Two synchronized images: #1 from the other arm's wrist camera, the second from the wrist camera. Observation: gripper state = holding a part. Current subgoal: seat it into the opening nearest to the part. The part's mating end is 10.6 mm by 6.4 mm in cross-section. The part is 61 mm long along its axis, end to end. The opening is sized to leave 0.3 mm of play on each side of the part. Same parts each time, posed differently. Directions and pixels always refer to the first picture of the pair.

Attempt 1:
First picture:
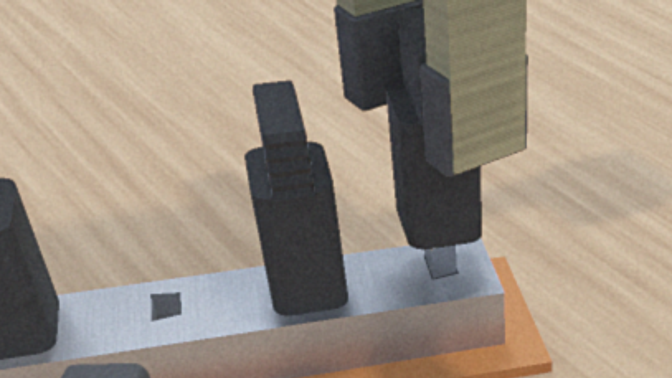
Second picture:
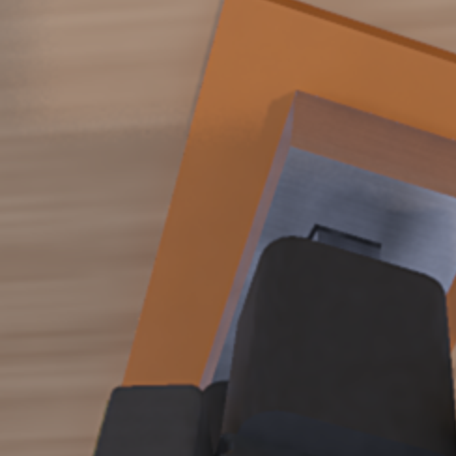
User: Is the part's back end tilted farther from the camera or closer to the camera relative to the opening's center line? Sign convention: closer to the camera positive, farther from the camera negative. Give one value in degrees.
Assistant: 0
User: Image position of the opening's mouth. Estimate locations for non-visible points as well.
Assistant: (441, 265)

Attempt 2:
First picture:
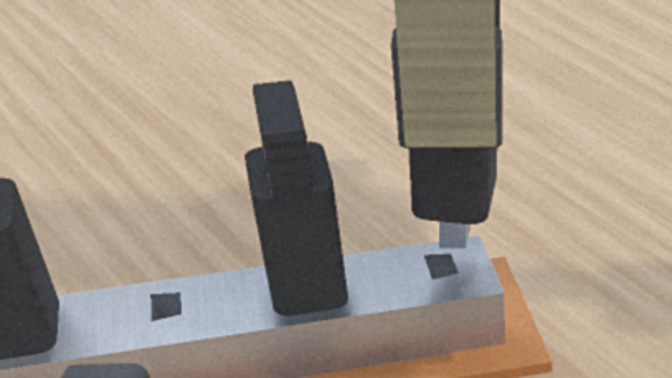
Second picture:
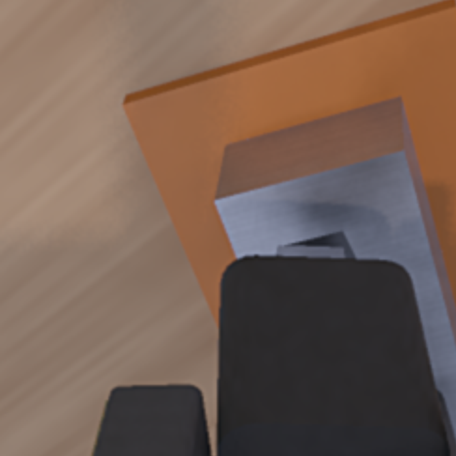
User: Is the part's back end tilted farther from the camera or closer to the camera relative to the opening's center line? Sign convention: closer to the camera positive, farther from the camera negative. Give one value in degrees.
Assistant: +5
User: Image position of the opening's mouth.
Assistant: (441, 265)

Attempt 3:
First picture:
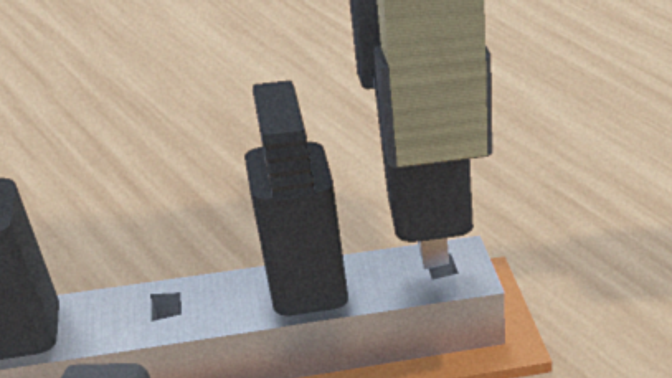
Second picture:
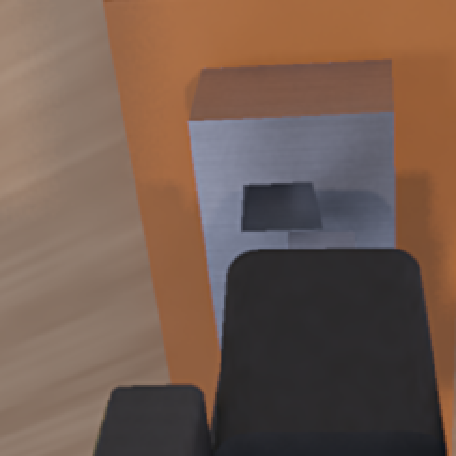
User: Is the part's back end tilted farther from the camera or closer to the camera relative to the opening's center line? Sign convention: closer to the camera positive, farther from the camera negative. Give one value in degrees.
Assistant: +3
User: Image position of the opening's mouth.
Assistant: (441, 265)

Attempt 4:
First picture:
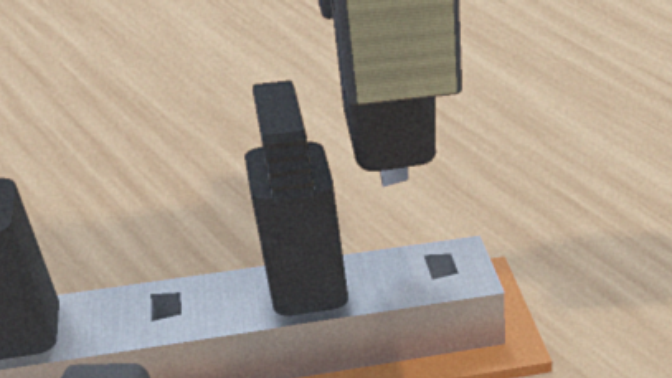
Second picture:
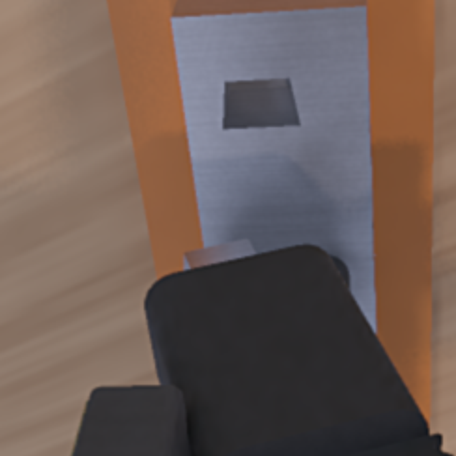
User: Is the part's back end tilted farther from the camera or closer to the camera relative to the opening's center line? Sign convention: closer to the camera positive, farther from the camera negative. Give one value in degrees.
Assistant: +19
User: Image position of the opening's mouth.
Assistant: (441, 265)

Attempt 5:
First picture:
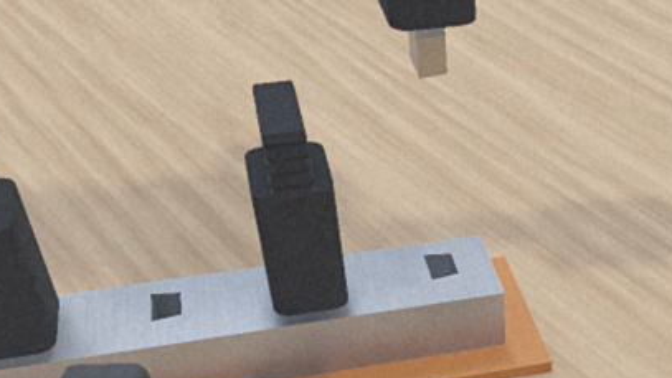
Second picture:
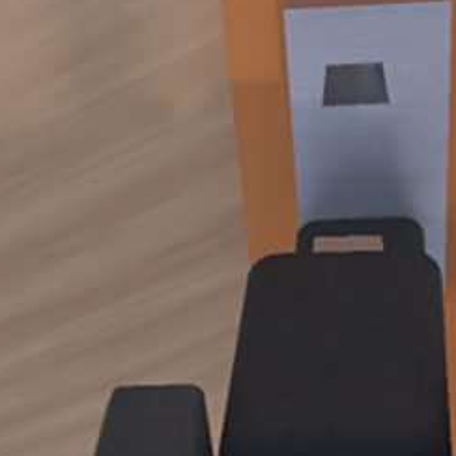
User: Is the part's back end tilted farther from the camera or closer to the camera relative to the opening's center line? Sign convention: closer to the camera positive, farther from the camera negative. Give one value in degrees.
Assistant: -1
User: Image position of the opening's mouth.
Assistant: (441, 265)
